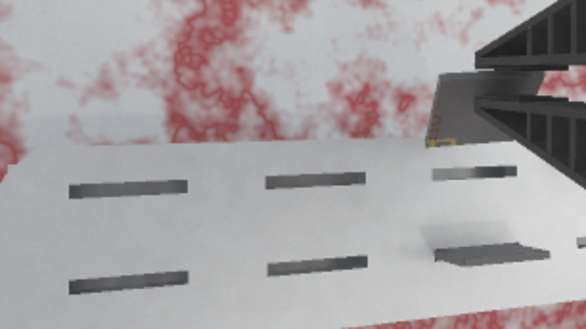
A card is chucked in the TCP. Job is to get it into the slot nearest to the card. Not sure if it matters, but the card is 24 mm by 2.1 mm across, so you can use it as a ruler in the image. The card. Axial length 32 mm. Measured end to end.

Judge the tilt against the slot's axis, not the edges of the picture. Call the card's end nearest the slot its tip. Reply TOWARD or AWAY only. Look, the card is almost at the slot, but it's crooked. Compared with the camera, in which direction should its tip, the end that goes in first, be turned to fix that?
TOWARD
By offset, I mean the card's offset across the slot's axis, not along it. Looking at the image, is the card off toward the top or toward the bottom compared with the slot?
It's off toward the top of the image.
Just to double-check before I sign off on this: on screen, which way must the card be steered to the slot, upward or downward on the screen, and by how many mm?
Downward, 8.4 mm
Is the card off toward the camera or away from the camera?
toward the camera
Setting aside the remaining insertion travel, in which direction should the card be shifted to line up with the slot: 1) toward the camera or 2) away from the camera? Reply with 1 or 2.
2
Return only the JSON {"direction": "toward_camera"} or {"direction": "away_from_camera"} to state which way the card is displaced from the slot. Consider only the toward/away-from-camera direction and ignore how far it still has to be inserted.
{"direction": "toward_camera"}
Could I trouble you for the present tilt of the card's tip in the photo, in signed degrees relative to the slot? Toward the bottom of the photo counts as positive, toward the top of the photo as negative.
+26.4°
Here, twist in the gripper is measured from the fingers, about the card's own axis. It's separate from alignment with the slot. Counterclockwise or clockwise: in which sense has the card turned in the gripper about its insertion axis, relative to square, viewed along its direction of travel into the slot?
Counterclockwise
